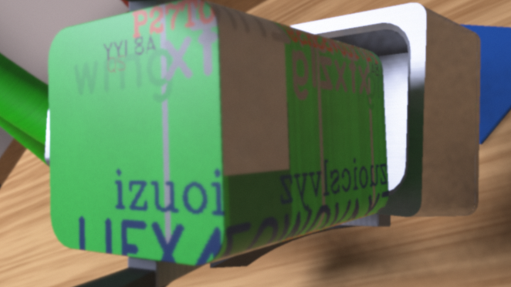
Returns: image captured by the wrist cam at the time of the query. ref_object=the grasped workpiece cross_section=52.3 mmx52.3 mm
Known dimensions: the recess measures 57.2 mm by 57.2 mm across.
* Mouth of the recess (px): (331, 111)
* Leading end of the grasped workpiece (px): (309, 133)
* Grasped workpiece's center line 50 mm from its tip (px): (221, 133)
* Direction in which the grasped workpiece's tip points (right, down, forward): [0.61, 0.03, 0.79]
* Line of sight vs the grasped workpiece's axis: 27.5°
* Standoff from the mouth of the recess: 20 mm
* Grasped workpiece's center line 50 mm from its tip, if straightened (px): (198, 117)
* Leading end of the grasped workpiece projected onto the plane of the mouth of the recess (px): (343, 138)
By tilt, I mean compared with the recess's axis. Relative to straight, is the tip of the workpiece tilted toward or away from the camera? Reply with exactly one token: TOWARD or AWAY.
AWAY
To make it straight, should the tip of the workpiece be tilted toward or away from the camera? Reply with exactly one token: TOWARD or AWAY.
TOWARD
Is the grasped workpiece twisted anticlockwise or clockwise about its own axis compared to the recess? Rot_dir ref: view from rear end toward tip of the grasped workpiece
Anticlockwise
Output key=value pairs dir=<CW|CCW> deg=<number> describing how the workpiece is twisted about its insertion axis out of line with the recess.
dir=CCW deg=2.2
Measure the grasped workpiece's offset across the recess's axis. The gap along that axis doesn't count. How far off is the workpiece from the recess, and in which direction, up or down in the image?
9 mm down
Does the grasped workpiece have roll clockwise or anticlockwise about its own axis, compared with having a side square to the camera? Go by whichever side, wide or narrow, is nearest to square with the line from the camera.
Anticlockwise
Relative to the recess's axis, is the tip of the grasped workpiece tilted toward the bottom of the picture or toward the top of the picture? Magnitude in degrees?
Up, 3.5°
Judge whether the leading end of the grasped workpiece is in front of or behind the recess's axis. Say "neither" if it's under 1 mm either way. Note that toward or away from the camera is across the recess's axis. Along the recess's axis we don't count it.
In front
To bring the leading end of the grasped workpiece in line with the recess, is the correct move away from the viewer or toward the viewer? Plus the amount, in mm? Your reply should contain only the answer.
Away, 7 mm
